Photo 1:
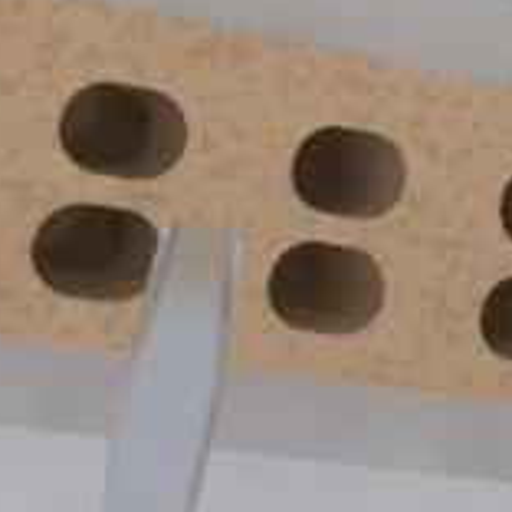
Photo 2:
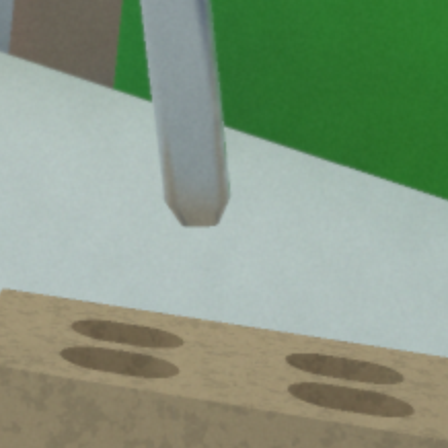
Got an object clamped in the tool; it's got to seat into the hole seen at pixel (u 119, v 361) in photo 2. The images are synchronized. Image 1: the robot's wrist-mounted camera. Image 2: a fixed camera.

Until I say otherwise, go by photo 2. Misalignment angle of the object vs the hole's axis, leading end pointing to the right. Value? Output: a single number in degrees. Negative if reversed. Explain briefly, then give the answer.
Leading end at (199, 222)
30 mm back along its center line: (178, 29)
If it were straight, that would be at (221, 15)
The difference has a component of 41.1 px to the left
At about 7.24 px/mm, that's 41.1 / 7.24 = 5.7 mm
Its back end leans asin(5.7 / 30) = 11° that way, so its leading end points to the right
=> 11
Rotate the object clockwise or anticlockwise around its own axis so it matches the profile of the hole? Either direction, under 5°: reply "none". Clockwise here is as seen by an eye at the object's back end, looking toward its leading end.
none
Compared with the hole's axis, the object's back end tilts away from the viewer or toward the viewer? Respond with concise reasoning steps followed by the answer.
If it were straight, the object would be seen about 79° from end-on
It's seen about 61° from end-on
Its back end leans 79 - 61 = 18° toward the viewer, so its leading end points away from the viewer
=> Toward
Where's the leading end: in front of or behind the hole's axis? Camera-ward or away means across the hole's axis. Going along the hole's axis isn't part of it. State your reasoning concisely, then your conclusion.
Leading end at (199, 222), hole at (119, 361)
Gap along the axis ≈ 20.2 mm
Pushed straight in, it lands at (185, 360)
Its miss has a component of 11.2 px away from the viewer
Scale that way ≈ 1.88 px/mm
Offset = 11.2 / 1.88 = 6.0 mm
=> Behind
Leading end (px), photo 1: (203, 231)
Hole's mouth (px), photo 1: (98, 252)
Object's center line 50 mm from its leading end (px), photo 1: (160, 447)
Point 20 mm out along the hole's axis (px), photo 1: (116, 271)
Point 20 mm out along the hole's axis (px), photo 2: (133, 222)
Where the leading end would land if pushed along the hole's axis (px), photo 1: (176, 216)
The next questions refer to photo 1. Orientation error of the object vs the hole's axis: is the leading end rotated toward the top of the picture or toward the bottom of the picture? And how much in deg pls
Up, 16°
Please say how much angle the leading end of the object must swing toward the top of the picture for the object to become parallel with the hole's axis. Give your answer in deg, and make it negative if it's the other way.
-16
